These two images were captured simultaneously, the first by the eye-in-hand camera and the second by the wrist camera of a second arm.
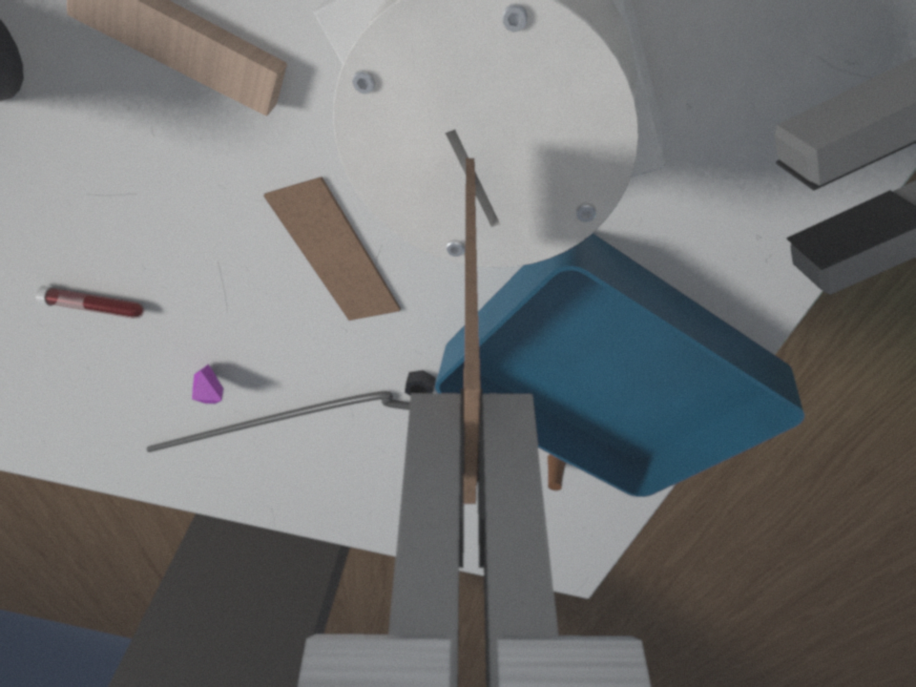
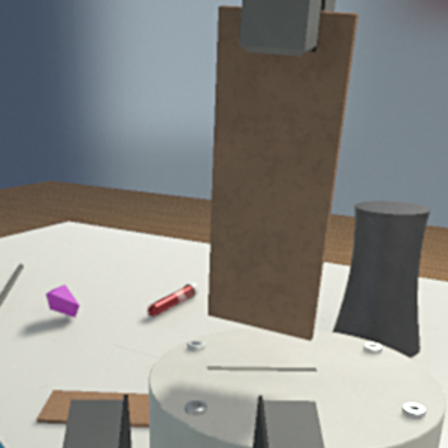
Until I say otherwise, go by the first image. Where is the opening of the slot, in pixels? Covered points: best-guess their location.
[474, 181]
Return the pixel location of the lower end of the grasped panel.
[469, 212]
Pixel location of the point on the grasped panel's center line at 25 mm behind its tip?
[469, 257]
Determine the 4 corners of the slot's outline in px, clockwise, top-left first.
[444, 132], [455, 129], [500, 224], [491, 227]
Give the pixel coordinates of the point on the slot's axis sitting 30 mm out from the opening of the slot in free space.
[459, 234]
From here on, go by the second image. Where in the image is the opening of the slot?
[261, 369]
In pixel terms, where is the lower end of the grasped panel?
[258, 326]
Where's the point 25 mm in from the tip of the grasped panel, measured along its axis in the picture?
[264, 258]
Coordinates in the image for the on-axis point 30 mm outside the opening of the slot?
[266, 286]
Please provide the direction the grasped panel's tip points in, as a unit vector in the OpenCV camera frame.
[-0.01, 0.84, 0.54]
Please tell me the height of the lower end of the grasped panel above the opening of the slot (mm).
15.7
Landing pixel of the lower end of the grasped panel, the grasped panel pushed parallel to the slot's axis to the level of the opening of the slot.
[256, 369]
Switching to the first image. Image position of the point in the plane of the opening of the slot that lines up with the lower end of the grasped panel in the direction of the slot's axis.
[476, 185]
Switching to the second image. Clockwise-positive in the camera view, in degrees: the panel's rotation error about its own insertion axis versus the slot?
25°
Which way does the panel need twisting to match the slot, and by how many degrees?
Counterclockwise, 25°
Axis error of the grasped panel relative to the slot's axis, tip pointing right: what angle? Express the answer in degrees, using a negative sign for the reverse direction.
-1
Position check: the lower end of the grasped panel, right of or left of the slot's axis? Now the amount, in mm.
1.8 mm left
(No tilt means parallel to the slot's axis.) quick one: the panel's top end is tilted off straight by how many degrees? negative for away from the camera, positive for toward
+10°
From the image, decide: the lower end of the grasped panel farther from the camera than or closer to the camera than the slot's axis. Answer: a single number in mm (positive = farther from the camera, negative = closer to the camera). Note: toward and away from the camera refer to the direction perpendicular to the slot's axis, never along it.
-0.3
